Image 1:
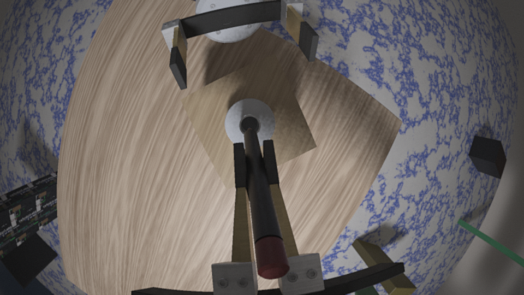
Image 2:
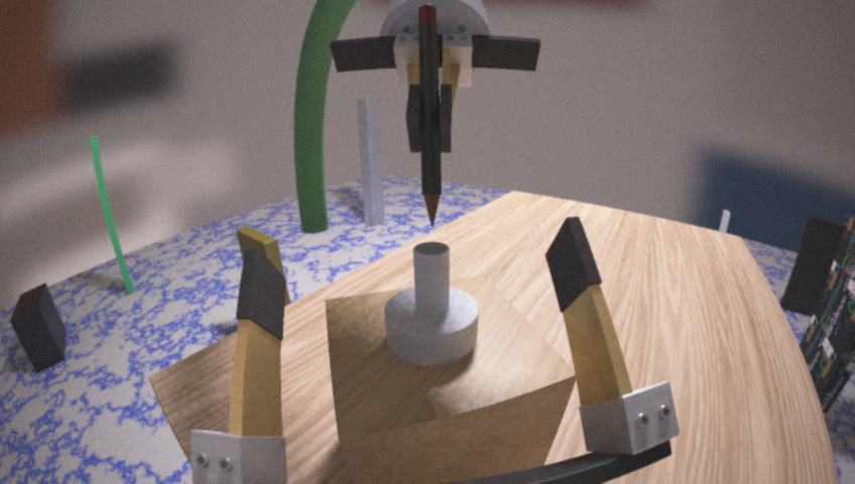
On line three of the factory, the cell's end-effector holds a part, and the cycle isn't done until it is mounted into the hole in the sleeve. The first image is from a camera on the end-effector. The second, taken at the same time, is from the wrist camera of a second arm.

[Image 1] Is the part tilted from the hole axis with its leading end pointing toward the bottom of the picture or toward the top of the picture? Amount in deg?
16° up
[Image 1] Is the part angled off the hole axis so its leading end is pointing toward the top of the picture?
yes
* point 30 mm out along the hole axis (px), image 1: [250, 128]
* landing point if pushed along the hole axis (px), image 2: [432, 247]
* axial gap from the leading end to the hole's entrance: 10.6 mm
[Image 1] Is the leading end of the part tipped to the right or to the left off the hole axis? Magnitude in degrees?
2° left
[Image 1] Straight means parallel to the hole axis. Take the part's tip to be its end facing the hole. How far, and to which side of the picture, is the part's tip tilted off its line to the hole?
2° to the left
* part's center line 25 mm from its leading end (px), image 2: [431, 175]
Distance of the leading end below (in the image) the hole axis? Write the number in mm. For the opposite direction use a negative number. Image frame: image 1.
1.0
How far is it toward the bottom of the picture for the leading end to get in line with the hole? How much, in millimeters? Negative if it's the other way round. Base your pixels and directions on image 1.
-1.0
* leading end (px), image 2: [432, 227]
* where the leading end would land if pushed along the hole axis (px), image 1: [249, 126]
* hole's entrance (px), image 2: [431, 248]
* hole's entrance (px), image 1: [249, 125]
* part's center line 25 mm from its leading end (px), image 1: [251, 141]
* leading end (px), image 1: [249, 127]
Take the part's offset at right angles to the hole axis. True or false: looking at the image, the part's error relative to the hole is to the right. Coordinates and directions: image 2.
True
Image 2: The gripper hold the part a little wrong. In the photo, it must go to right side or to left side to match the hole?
Left side
